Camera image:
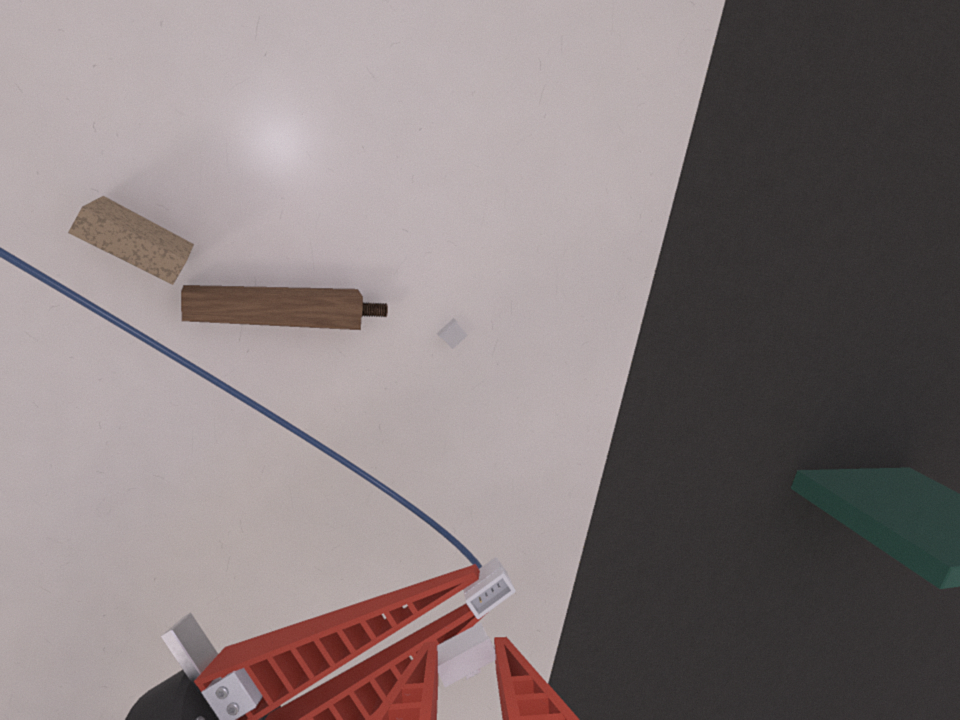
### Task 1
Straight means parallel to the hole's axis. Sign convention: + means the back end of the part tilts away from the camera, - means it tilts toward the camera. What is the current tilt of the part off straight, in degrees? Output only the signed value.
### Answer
-2.4
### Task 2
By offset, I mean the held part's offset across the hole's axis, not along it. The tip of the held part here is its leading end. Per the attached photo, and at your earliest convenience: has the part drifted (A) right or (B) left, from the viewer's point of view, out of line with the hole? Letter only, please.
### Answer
B
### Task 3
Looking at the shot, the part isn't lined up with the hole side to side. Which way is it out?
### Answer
Left
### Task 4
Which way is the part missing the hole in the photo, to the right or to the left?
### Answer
It's missing it to the left.
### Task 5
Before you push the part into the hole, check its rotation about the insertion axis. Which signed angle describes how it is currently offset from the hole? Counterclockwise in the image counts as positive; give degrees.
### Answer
-9.4°
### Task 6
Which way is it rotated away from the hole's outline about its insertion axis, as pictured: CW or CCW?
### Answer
CW
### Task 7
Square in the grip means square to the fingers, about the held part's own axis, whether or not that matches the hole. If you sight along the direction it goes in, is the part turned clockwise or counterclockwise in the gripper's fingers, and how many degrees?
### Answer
Counterclockwise, 22.4 degrees
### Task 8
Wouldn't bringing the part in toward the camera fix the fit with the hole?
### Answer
No
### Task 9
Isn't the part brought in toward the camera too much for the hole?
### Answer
Yes
